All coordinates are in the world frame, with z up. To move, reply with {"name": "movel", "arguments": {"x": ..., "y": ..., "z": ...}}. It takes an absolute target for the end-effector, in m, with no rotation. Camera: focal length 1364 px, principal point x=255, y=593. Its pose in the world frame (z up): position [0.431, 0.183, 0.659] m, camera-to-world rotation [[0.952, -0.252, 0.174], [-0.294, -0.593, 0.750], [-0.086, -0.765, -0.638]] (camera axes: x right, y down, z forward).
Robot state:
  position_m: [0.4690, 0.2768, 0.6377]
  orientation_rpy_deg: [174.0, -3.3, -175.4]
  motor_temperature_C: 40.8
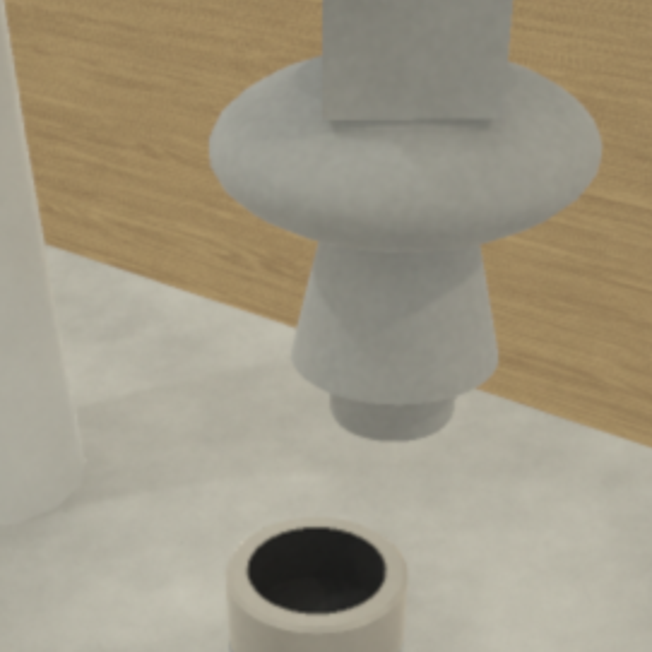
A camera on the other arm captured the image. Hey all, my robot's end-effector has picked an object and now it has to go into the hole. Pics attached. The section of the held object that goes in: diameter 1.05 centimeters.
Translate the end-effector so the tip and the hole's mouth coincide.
{"name": "movel", "arguments": {"x": 0.4585, "y": 0.2670, "z": 0.6313}}
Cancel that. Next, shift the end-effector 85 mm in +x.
{"name": "movel", "arguments": {"x": 0.5540, "y": 0.2768, "z": 0.6377}}
